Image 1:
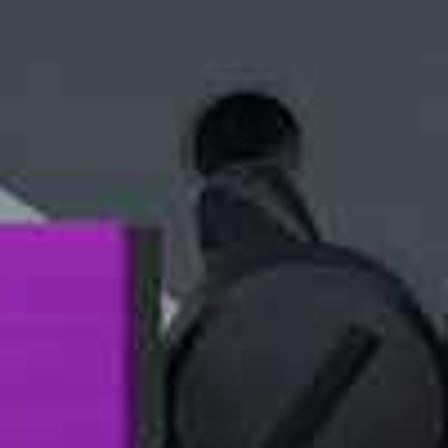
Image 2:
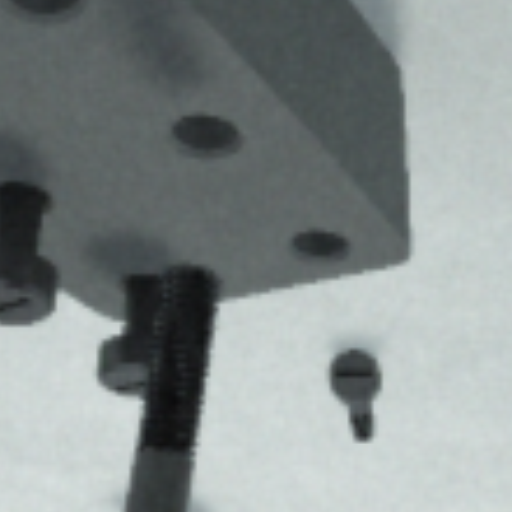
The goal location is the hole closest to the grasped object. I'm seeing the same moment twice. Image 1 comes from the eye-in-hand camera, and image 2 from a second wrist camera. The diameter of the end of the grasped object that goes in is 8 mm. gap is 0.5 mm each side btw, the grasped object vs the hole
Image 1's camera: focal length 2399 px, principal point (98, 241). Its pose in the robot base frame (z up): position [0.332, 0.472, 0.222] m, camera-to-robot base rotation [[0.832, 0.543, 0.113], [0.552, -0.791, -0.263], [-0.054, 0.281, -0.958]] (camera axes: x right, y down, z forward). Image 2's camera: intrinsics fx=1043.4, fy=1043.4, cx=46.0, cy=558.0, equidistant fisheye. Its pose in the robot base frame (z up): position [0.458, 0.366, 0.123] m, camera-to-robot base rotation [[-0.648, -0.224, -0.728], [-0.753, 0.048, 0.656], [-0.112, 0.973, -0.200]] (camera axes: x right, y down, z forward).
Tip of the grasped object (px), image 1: (250, 213)
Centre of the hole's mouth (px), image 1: (247, 149)
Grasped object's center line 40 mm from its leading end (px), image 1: (296, 368)
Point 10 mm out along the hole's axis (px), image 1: (248, 182)
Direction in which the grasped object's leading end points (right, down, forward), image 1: [0.00, -0.22, 0.98]
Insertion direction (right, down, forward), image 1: [0.05, -0.28, 0.96]
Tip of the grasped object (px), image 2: (193, 276)
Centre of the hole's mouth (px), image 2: (204, 138)
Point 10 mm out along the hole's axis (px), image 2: (200, 198)
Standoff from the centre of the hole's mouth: 0.0217 m
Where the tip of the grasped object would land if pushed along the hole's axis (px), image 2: (201, 140)
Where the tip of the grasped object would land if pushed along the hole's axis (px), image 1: (248, 139)
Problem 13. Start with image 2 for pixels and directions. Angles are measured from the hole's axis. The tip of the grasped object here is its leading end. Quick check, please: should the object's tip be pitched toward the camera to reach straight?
No
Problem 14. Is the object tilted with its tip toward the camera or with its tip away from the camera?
It's tilted 2° with its tip toward the camera.
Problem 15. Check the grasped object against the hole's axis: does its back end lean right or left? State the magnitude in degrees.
Left, 4°
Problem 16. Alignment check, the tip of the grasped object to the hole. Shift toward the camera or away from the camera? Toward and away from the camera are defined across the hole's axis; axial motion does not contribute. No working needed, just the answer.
Toward
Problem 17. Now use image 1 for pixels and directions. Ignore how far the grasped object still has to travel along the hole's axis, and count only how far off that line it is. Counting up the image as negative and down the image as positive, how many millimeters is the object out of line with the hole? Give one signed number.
-0.8 mm
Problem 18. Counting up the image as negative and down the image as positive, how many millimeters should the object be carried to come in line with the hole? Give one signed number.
+0.8 mm
